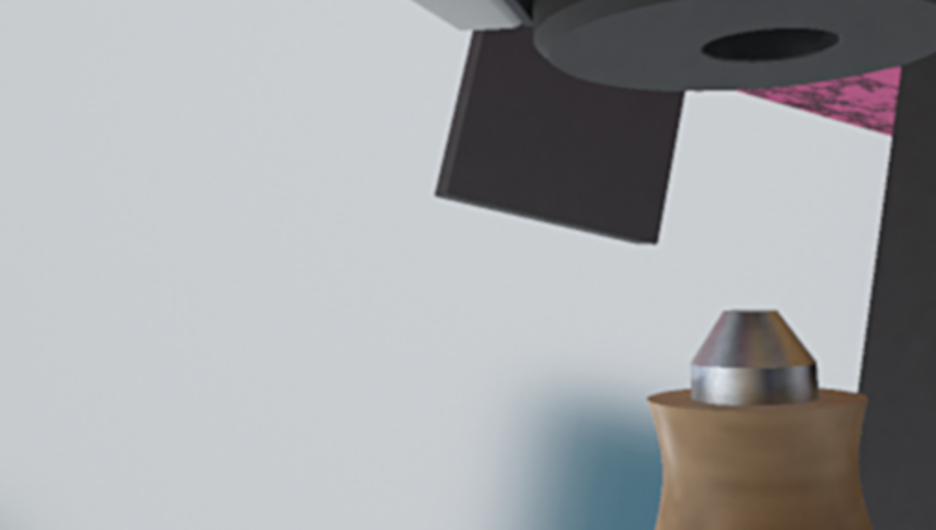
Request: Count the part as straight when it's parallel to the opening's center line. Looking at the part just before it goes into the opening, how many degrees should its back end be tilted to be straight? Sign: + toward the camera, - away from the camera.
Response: +2°
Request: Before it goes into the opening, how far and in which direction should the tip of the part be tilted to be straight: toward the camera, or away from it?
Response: 2° away from the camera
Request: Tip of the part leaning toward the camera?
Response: Yes
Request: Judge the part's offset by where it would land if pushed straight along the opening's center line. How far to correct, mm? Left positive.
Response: -4.4 mm
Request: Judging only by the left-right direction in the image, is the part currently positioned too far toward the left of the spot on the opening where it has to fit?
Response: Yes
